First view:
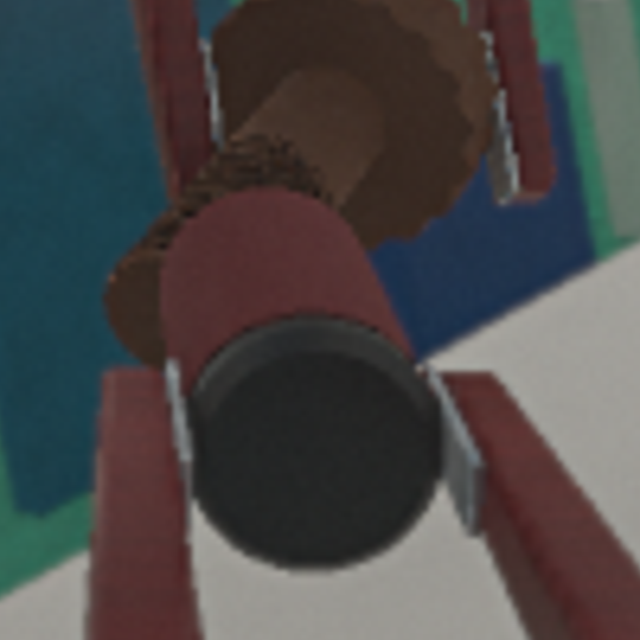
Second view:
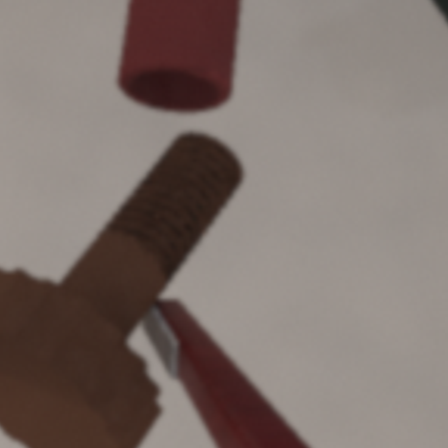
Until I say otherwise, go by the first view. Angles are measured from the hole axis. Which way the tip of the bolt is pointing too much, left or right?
It points too much to the left.
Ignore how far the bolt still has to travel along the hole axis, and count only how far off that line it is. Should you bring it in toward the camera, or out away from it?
In toward the camera
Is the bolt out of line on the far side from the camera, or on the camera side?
On the far side from the camera, 3 mm.
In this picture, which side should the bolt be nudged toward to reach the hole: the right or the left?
It should be nudged toward the right.
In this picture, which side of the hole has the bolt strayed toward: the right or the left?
It has strayed toward the left.
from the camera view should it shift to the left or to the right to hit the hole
to the right
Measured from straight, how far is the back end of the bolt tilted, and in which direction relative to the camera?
7°, toward the camera
